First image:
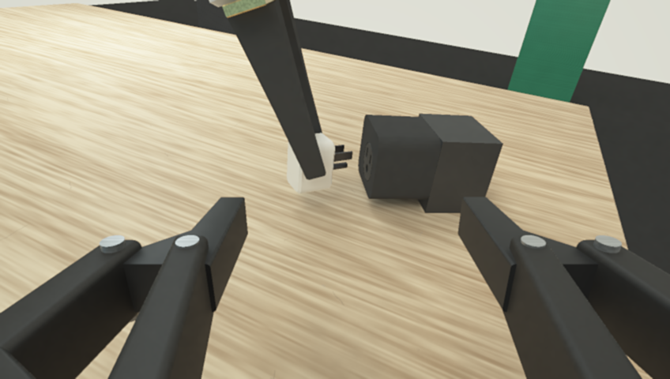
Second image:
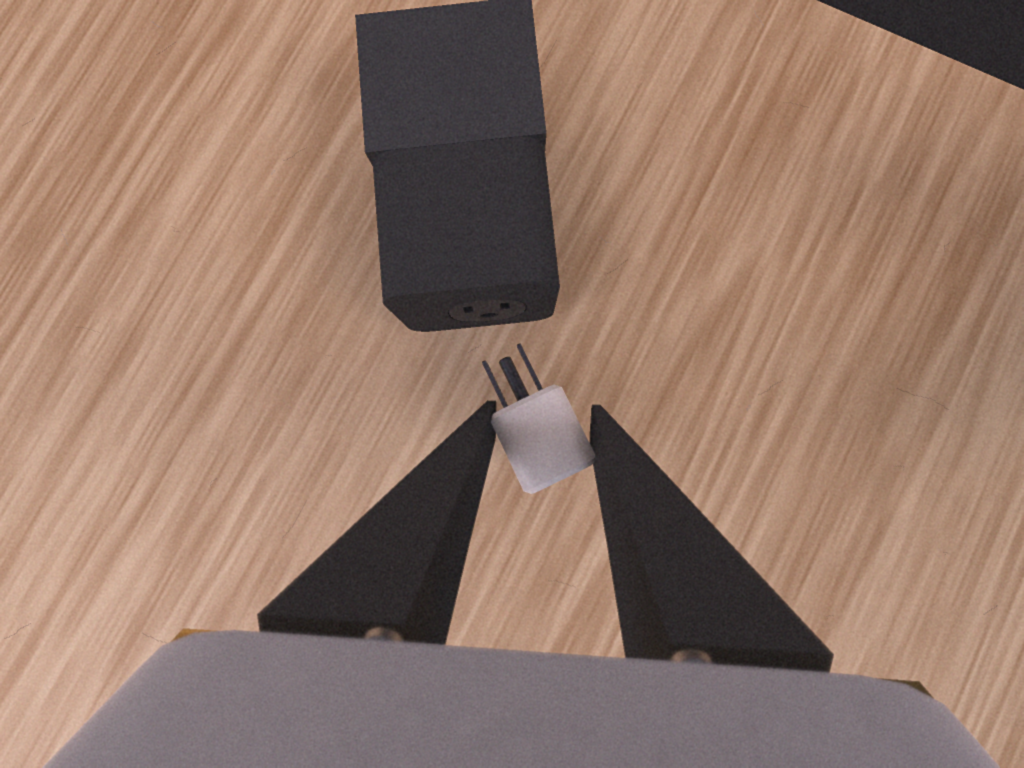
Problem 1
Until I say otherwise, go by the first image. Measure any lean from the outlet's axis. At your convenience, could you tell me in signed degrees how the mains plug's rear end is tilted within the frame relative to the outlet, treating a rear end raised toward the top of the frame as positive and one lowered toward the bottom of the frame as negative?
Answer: -8°
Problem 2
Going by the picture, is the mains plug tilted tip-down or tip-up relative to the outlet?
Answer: tip-up
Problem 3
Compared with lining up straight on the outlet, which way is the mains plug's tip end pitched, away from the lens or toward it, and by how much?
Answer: Away from the lens, 18°
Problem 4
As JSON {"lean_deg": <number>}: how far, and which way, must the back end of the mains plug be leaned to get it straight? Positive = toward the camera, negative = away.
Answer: {"lean_deg": -18}
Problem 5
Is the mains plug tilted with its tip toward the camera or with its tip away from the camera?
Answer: It's tilted 18° with its tip away from the camera.
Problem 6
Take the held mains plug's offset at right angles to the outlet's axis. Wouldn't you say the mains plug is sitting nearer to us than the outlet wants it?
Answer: Yes
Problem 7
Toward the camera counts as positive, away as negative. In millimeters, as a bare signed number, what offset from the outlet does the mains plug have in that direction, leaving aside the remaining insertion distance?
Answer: 6
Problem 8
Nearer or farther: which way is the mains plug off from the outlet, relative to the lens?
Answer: Nearer
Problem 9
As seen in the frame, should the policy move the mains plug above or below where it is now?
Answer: Below
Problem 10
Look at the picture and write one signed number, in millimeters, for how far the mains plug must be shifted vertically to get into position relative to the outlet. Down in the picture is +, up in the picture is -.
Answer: +3 mm
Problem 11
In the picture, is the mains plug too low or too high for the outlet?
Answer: It's too high in the picture.
